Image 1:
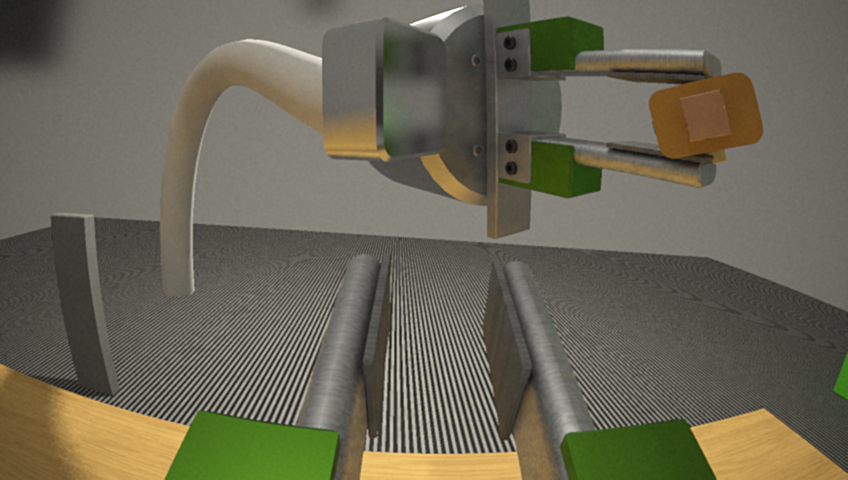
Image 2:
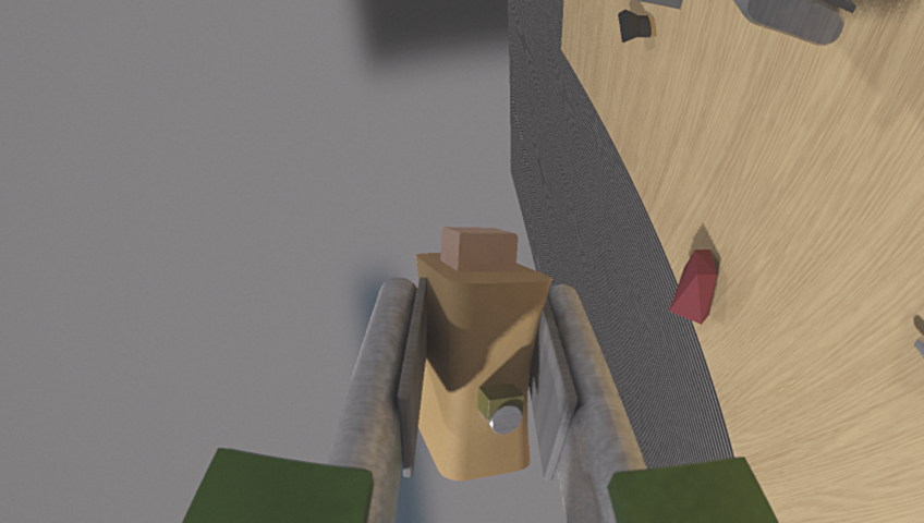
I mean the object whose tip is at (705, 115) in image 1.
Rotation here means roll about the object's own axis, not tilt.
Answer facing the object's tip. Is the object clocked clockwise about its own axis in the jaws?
no
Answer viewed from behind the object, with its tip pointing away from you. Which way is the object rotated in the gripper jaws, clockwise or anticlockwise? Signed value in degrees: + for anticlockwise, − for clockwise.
-18
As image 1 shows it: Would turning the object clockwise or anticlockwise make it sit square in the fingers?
clockwise
